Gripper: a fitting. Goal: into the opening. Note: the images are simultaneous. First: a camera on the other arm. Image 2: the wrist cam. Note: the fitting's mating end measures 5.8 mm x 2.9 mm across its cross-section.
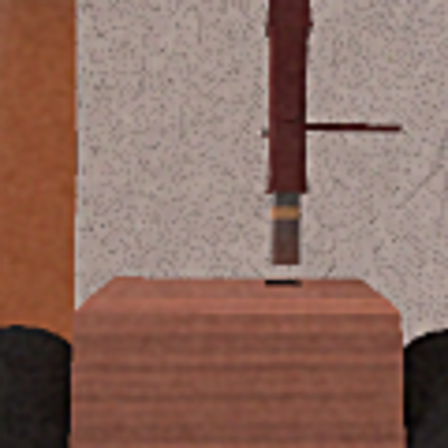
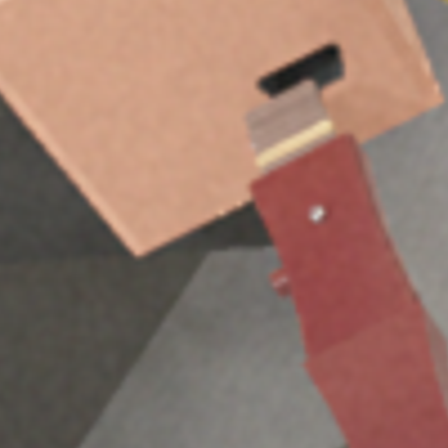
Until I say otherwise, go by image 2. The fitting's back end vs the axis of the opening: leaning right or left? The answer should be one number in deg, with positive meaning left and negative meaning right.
-2
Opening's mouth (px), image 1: (283, 282)
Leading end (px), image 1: (285, 264)
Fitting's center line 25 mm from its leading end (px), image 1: (288, 21)
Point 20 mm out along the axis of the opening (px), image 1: (283, 88)
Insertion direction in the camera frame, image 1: [-0.01, 0.98, -0.18]
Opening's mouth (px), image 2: (305, 76)
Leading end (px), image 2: (285, 108)
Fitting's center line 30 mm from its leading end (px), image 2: (403, 426)
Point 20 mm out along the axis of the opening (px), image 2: (369, 273)
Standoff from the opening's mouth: 2.0 mm
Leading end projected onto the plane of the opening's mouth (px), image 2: (279, 90)
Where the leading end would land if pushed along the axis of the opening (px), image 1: (285, 284)
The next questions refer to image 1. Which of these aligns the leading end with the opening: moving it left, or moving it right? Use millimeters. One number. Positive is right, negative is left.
-0.2
